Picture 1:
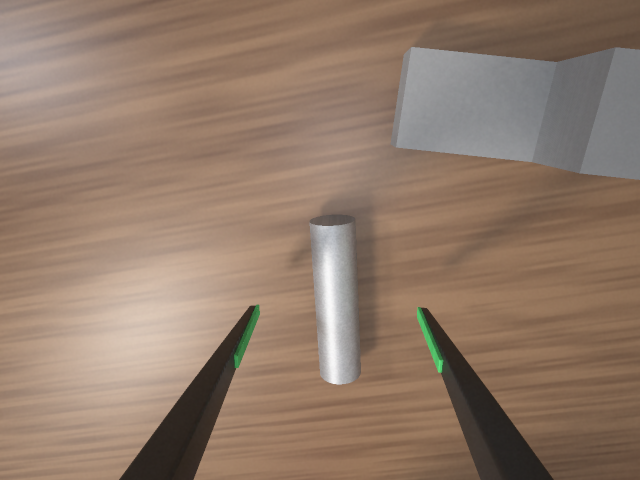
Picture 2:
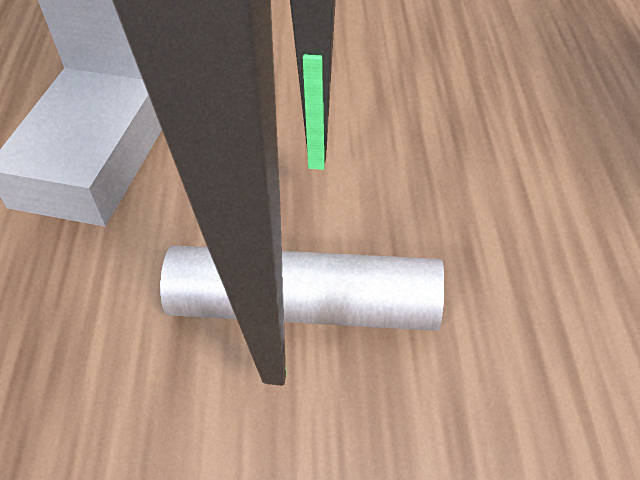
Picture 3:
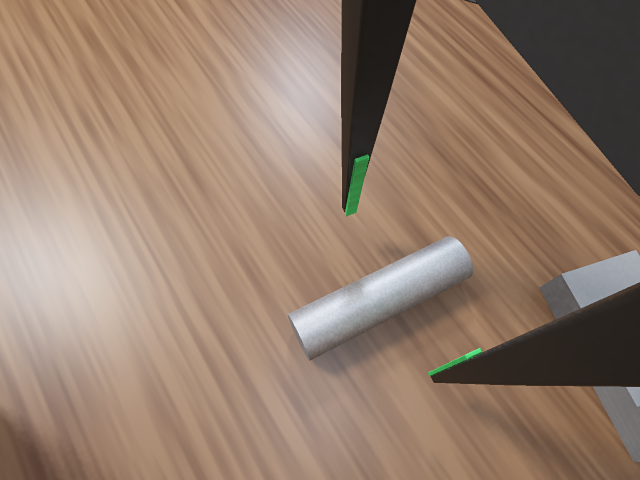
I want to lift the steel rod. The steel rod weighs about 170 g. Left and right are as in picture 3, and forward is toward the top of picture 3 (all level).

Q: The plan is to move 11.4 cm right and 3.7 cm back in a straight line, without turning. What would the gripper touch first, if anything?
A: The stepped block
